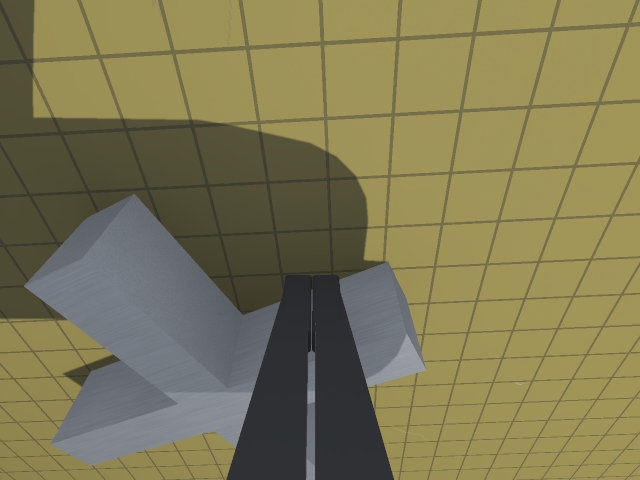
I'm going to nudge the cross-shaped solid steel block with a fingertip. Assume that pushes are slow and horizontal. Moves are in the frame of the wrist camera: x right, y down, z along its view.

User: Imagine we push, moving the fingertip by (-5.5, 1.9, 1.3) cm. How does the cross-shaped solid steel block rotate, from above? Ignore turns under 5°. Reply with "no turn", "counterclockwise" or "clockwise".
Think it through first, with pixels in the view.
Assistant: The push goes from (312, 284) to (150, 337).
In the view, it goes mostly left.
The center of mass is at (228, 370).
The push's line passes above the center of mass.
Pushing left, above the center of mass, turns it counterclockwise.
Answer: counterclockwise

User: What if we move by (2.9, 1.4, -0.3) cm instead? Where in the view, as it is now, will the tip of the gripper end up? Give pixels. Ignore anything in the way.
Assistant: (411, 334)

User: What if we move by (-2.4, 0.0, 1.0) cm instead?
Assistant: (239, 281)

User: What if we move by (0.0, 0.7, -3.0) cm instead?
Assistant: (309, 332)

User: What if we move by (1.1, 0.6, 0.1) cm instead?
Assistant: (348, 304)

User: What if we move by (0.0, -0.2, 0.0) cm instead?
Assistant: (312, 277)

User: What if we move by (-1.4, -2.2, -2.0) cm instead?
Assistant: (254, 207)
